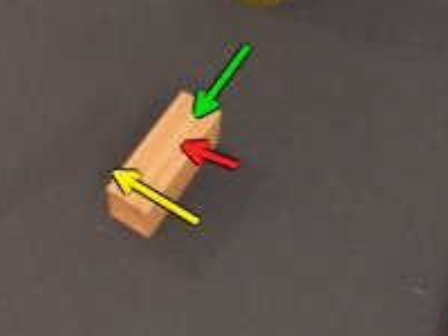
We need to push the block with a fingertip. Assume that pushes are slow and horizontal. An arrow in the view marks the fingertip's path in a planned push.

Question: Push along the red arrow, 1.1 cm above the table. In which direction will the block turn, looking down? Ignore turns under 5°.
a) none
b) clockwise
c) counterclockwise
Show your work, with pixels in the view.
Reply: The push goes from [234, 165] to [186, 146].
In the view, it goes mostly left.
The center of mass is at [165, 163].
The push's line passes above the center of mass.
Pushing left, above the center of mass, turns it counterclockwise.
Answer: c
